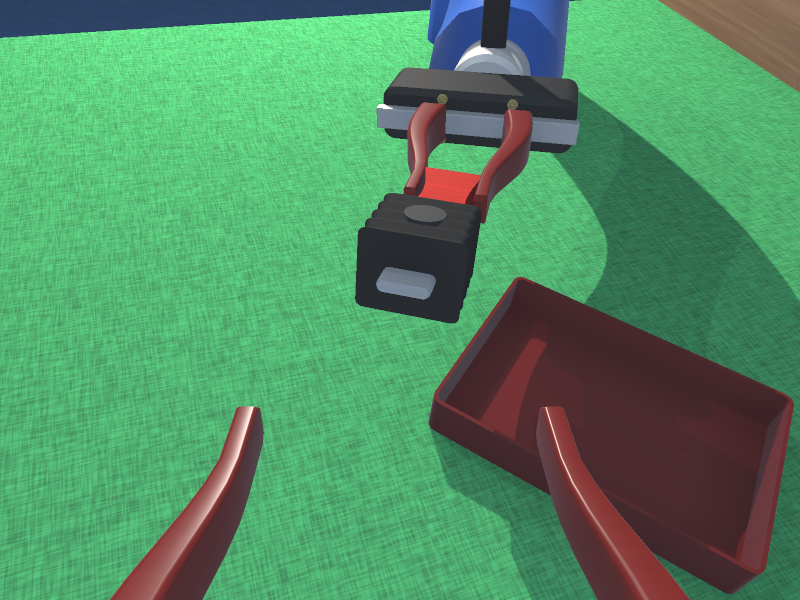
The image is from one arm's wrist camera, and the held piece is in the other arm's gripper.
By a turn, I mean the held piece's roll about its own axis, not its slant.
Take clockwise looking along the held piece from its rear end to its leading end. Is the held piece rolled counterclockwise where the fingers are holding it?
yes
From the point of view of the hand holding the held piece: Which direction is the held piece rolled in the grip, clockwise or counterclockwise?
counterclockwise
